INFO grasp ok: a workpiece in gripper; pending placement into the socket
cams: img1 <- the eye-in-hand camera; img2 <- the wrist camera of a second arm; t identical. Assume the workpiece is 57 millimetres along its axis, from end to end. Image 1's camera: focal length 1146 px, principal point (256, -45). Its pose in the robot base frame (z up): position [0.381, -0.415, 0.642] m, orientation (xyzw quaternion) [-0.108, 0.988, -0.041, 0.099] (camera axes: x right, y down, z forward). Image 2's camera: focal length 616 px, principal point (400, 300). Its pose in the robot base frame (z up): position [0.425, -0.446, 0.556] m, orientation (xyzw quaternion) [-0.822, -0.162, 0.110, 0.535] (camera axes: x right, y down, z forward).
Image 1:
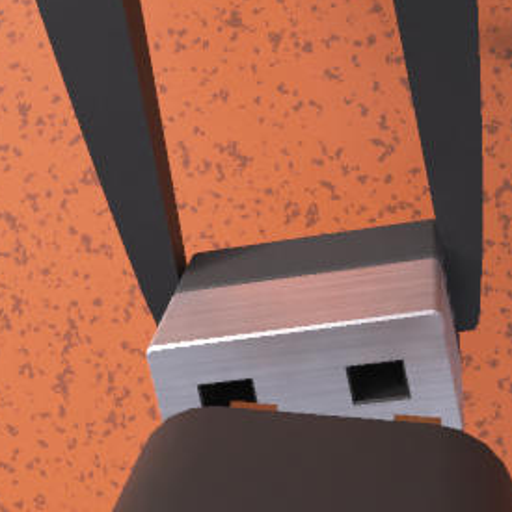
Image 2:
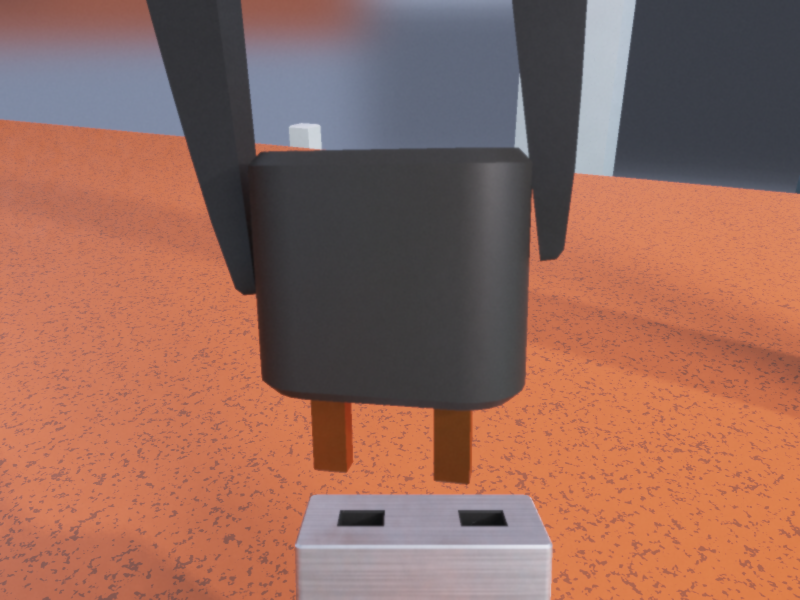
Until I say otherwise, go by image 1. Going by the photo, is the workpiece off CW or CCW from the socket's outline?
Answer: It's off 12° CW.

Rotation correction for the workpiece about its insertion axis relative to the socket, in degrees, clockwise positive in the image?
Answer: -12

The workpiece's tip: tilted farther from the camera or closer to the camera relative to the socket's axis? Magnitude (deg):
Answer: 4° farther

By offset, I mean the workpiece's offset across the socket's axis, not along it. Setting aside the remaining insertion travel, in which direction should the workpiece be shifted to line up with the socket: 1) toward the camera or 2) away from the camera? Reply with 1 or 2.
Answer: 2

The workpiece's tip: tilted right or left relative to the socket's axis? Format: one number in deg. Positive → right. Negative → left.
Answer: 1

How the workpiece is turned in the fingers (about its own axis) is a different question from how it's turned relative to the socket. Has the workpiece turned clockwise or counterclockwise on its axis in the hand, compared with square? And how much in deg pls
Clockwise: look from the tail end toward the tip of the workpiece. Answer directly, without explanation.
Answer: 0°

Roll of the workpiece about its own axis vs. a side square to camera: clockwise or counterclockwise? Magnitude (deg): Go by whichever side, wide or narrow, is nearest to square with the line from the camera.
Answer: 8° counterclockwise
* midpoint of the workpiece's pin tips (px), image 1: (335, 421)
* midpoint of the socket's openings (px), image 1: (302, 391)
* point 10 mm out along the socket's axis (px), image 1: (294, 431)
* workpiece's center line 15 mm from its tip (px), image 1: (325, 481)
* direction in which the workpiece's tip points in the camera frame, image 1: [0.15, -0.09, 0.99]
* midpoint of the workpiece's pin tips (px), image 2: (392, 473)
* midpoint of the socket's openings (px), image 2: (421, 517)
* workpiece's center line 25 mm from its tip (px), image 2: (389, 340)
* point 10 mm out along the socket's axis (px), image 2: (422, 465)
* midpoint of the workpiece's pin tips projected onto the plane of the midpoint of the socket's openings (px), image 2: (392, 517)
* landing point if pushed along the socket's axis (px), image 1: (339, 388)
